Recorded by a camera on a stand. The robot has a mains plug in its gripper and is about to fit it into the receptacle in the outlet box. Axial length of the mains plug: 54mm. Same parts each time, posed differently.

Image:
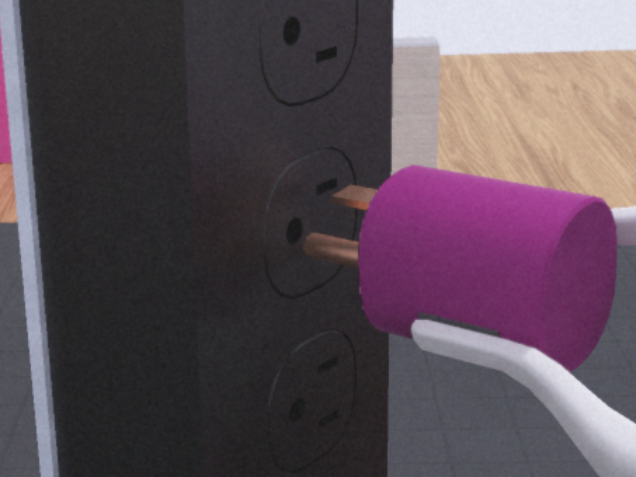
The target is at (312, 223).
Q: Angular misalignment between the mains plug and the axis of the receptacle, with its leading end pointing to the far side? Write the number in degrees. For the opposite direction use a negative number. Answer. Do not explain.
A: 0

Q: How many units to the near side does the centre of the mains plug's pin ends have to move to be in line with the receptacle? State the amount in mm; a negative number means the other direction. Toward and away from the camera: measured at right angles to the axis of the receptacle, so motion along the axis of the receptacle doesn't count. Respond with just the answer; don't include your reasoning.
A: -3.0

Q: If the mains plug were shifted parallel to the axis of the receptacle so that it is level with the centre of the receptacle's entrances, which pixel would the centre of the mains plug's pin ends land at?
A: (302, 227)

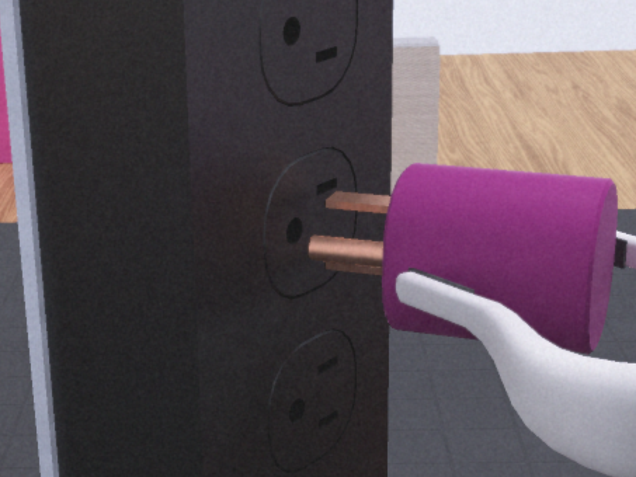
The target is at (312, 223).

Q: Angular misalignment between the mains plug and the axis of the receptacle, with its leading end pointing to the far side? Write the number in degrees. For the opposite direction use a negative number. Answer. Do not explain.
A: -16

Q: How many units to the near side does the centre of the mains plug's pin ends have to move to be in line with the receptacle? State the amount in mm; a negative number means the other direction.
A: -4.4

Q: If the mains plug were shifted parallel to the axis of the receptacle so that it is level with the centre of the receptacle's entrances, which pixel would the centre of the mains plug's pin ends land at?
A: (297, 232)

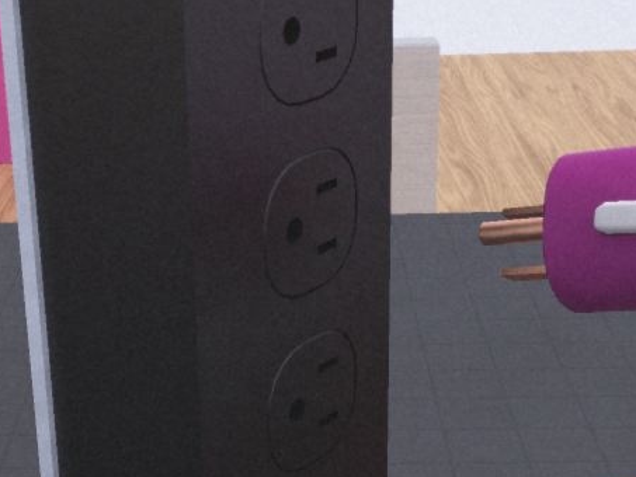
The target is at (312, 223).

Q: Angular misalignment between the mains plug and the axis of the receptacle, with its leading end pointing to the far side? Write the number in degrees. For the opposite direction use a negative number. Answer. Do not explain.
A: 0

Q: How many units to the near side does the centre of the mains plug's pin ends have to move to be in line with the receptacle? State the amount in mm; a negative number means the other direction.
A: 31.8

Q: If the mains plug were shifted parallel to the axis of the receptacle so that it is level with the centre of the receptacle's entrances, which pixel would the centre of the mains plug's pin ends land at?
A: (397, 220)

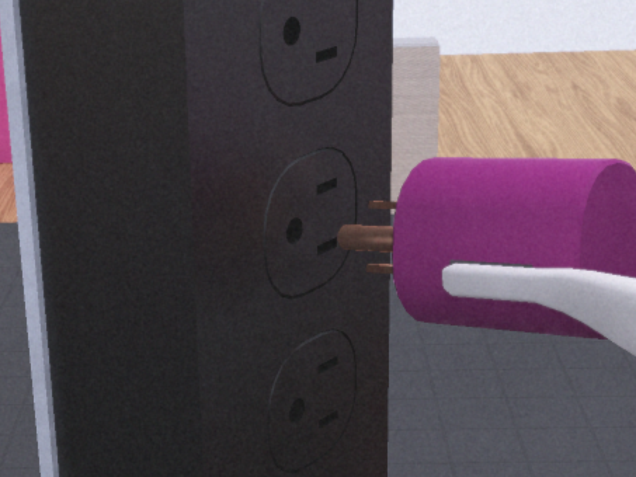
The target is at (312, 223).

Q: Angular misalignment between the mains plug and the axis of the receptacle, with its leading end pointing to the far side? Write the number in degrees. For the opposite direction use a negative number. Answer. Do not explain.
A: 3

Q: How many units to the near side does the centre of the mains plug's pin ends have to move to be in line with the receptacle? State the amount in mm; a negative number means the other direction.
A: 4.6

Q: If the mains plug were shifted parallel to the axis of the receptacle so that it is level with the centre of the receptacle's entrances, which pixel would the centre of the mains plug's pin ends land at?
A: (324, 228)

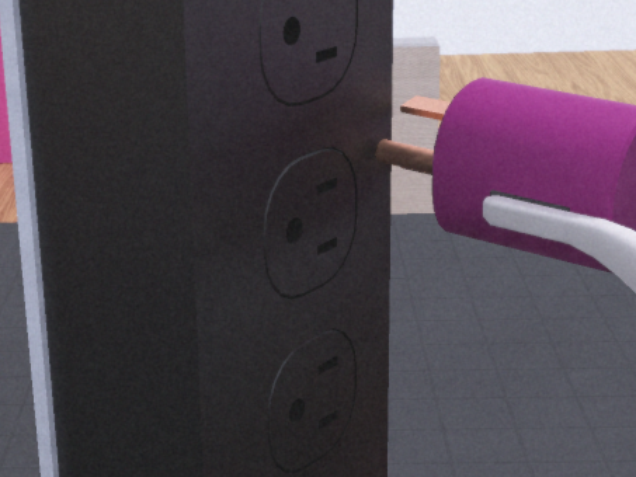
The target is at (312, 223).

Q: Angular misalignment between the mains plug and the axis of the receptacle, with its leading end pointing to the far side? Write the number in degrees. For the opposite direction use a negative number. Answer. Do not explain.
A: -4

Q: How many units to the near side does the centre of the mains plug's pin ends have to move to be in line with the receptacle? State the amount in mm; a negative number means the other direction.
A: 22.8

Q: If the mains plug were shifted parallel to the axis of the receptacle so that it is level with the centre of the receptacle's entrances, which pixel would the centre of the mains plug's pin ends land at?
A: (390, 139)

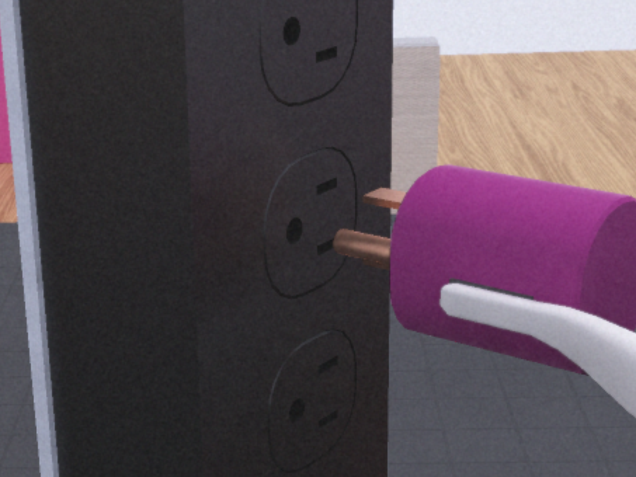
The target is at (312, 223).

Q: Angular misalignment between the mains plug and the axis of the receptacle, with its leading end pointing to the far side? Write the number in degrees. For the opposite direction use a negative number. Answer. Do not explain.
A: 0

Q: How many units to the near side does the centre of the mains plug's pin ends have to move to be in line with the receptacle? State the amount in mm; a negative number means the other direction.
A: 0.0

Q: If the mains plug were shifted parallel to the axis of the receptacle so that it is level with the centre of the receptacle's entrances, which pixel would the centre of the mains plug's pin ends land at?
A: (312, 223)

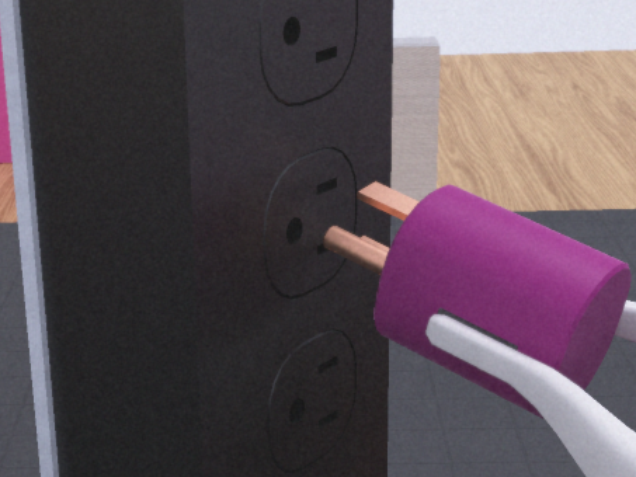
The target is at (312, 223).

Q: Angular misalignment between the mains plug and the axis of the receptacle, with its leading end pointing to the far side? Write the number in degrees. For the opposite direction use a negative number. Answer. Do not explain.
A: -8

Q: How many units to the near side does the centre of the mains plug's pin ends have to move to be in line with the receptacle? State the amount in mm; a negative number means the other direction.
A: 2.2

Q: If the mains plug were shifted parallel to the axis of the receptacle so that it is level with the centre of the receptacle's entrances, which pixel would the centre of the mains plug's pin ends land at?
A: (319, 219)

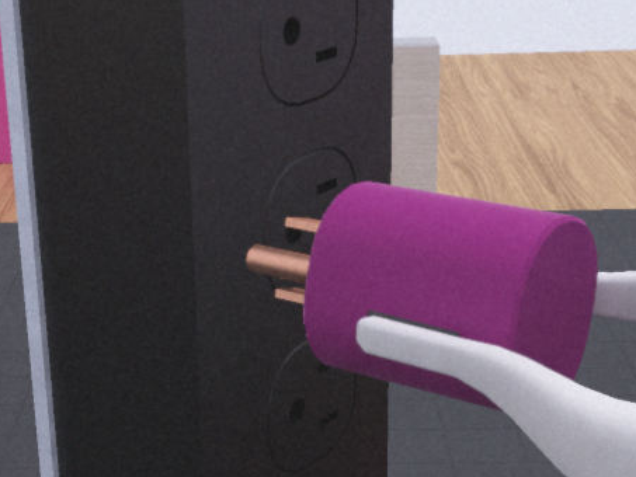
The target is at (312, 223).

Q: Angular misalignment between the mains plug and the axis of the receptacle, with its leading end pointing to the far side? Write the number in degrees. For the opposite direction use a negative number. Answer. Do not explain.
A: -1

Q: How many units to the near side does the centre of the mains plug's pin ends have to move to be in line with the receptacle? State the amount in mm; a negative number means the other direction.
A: -33.4

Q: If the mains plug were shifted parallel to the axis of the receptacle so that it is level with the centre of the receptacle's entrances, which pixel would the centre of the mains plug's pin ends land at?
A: (201, 240)
